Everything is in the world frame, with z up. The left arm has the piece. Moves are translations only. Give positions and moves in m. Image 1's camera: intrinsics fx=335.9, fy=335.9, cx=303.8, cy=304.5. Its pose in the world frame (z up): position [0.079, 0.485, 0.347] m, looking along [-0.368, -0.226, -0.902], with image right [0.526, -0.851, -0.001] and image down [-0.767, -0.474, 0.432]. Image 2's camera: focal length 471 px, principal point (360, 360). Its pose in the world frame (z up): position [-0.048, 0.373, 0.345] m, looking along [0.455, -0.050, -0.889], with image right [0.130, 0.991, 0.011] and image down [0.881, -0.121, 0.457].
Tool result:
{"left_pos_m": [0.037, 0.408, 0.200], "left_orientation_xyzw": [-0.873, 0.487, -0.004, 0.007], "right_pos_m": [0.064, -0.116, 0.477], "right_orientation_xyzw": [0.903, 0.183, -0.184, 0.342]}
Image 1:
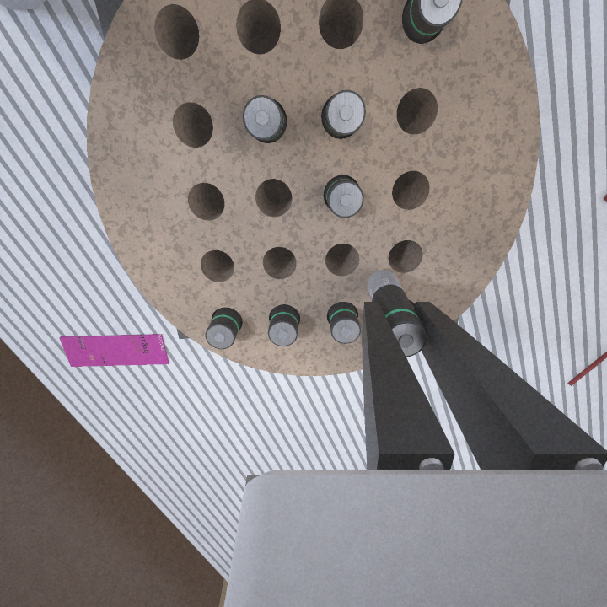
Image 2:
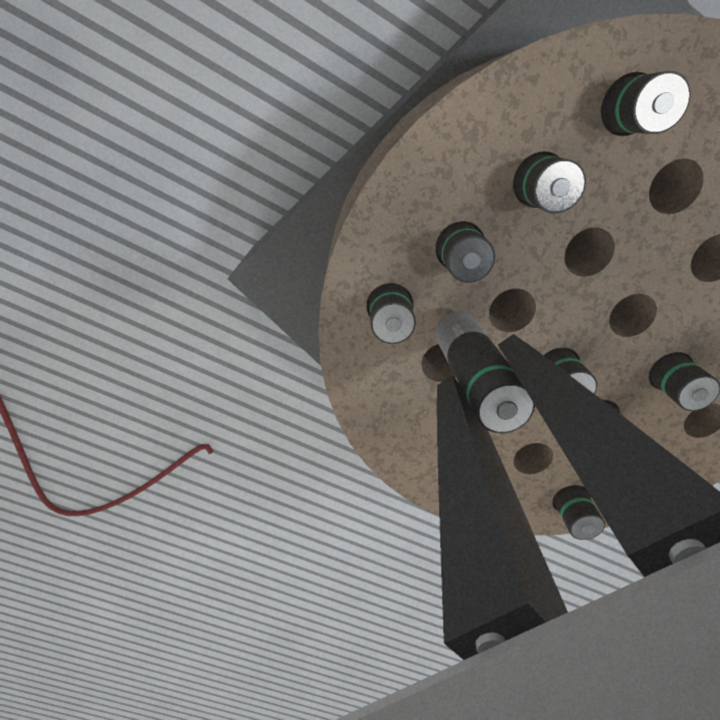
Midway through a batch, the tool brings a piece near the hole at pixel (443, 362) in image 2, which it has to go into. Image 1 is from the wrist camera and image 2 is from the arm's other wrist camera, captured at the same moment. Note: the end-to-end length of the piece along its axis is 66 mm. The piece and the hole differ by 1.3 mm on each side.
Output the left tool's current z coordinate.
0.200 m
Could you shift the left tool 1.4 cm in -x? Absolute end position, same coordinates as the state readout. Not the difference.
[0.023, 0.408, 0.200]
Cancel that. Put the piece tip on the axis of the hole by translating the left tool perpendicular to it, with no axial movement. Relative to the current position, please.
[0.020, -0.005, 0.000]
